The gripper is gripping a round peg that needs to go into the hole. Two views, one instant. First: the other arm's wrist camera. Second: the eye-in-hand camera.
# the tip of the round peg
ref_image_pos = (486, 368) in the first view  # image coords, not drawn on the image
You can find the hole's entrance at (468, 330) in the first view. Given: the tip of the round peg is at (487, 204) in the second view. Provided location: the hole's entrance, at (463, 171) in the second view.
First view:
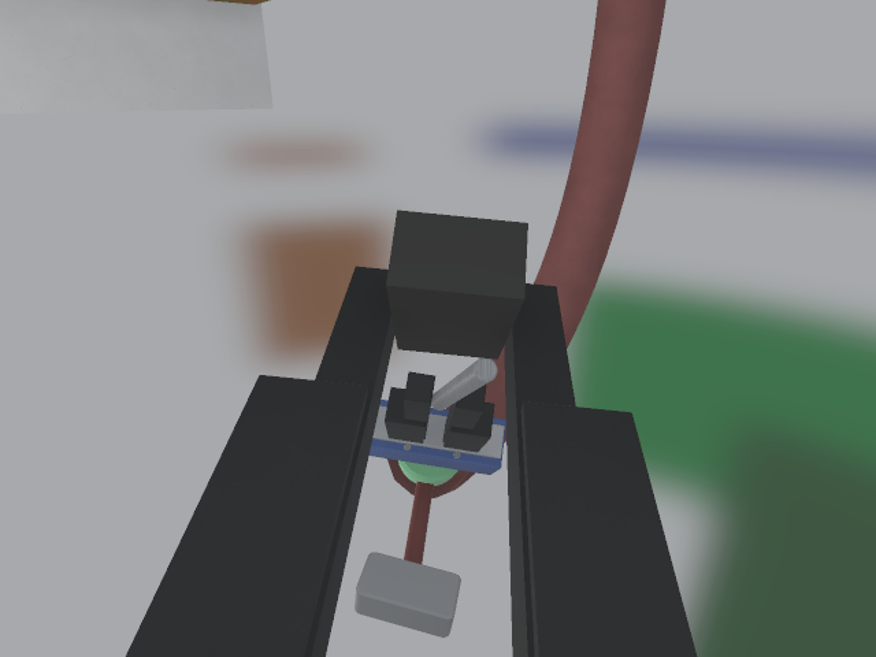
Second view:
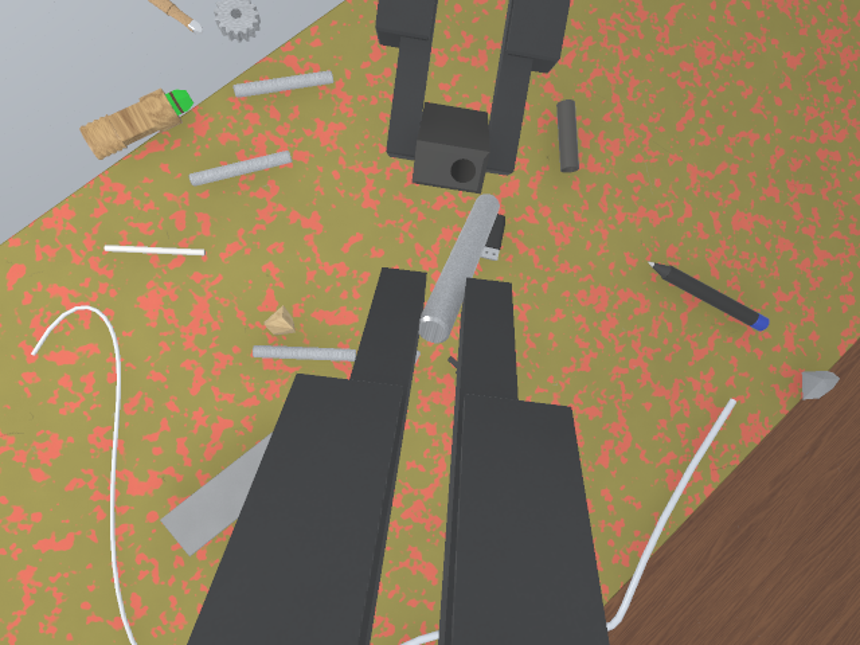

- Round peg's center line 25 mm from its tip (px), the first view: (467, 381)
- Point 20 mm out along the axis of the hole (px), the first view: (464, 349)
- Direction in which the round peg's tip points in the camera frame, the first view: [0.24, -0.29, -0.93]
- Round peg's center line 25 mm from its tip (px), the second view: (473, 236)
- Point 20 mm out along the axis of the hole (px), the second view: (462, 192)
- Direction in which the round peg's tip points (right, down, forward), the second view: [0.27, -0.62, 0.74]
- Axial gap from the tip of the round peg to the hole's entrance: 32.5 mm
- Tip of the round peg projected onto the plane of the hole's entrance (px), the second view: (486, 168)
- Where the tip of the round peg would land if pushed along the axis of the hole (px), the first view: (496, 342)

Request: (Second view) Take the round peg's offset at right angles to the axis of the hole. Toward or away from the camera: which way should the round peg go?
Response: Away from the camera

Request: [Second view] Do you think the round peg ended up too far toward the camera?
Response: Yes

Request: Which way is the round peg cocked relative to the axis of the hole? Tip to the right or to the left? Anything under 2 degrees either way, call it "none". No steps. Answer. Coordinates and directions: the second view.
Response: Right

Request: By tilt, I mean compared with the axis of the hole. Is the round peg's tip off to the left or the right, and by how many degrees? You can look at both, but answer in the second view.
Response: The right, 13°

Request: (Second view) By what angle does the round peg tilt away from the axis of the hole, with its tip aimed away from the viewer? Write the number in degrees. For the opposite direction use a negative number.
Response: 1

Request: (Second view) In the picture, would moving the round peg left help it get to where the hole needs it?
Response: Yes

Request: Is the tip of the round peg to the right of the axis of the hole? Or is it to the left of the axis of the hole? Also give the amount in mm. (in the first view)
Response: 9.9 mm right
